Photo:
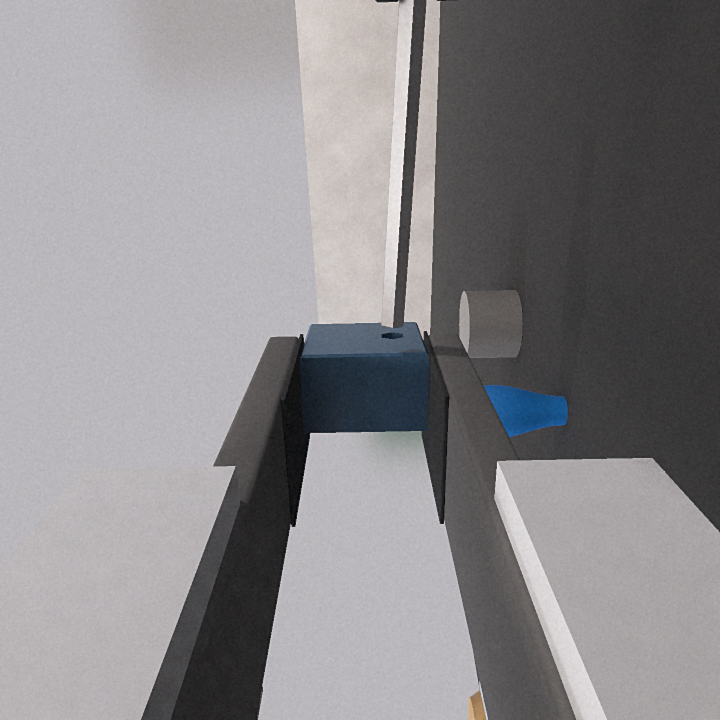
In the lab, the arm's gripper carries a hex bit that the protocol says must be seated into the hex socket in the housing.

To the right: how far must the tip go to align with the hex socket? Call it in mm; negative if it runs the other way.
0.0
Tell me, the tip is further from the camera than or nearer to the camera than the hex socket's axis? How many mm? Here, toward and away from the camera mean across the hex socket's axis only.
10.8 mm nearer
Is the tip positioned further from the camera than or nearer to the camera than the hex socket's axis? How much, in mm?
10.8 mm nearer
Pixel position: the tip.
(392, 325)
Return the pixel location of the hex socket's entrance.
(392, 335)
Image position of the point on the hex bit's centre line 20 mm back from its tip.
(399, 214)
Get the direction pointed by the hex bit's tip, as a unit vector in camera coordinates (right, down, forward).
[-0.04, 0.93, 0.37]
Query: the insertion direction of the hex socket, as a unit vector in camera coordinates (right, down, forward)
[0.02, 0.95, 0.32]
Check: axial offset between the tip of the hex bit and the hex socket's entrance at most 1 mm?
No
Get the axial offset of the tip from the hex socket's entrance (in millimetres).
5.2
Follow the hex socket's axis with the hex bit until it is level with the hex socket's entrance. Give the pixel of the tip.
(392, 351)
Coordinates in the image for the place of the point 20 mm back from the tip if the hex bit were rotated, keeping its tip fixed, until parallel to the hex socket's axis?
(391, 213)
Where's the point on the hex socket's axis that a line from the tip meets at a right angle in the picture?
(392, 311)
